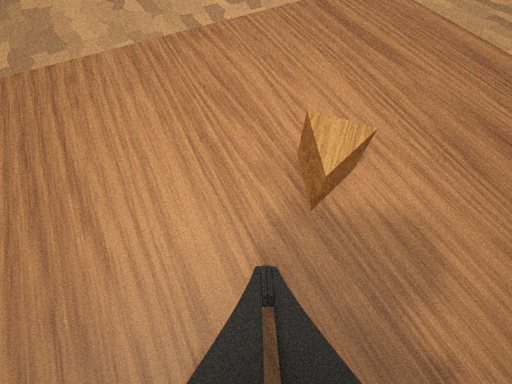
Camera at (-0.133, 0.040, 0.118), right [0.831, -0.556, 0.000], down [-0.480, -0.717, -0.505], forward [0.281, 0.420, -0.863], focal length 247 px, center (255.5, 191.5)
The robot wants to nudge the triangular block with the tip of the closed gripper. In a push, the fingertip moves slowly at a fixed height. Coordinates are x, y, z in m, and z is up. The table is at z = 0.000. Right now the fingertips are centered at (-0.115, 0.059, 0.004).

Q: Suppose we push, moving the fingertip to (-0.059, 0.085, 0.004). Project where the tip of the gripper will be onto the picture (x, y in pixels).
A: (321, 173)

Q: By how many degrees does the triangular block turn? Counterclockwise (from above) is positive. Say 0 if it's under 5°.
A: 35
